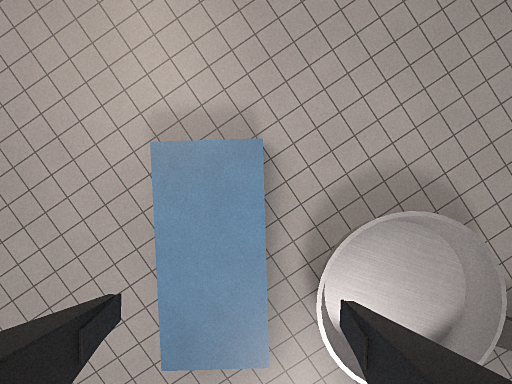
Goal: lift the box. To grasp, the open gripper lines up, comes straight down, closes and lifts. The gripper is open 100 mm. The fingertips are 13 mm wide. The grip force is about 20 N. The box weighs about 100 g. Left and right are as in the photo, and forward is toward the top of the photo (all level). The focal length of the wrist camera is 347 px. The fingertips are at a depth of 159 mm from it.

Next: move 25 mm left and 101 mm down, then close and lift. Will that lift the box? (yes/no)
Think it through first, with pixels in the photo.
Open fingertips: (140, 253) and (273, 257)
Their height above the table: 31 mm
Way in: clear.
Between the pads: nothing. They close 3 mm short of it.
Answer: no
